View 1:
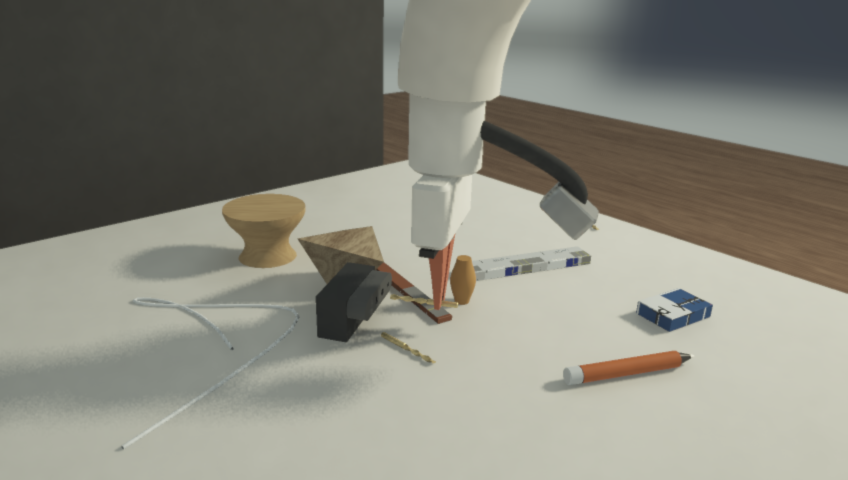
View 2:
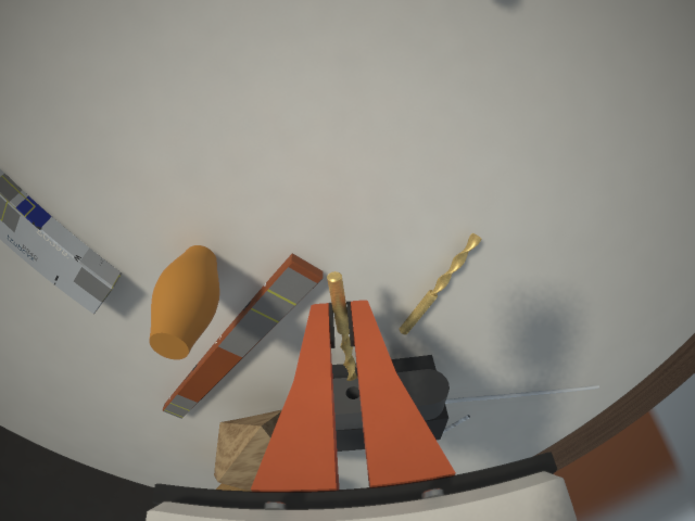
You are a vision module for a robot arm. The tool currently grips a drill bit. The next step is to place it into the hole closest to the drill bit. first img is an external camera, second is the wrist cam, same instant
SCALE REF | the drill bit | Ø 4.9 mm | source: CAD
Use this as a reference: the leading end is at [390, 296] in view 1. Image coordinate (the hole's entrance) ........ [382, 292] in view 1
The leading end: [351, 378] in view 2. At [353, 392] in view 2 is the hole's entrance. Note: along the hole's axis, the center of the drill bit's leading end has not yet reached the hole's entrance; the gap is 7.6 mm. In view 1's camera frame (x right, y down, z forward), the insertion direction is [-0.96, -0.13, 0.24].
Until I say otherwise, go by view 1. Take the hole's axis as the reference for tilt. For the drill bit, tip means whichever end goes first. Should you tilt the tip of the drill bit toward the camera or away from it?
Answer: away
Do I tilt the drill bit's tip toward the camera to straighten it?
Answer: No.
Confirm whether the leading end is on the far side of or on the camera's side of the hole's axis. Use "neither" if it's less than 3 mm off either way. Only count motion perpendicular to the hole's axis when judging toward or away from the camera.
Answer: neither
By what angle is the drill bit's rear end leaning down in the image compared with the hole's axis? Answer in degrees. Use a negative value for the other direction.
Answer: -1
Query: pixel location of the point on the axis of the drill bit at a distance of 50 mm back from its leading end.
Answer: [445, 303]
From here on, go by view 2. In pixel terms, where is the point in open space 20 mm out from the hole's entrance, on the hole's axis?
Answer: [351, 368]
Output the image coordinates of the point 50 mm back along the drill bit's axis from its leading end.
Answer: [338, 298]
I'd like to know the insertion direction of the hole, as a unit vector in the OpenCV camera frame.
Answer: [0.05, 0.78, 0.62]
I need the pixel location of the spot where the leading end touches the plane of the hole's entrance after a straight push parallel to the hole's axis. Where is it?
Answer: [352, 387]
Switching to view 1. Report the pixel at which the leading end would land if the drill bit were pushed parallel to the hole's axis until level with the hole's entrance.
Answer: [382, 295]
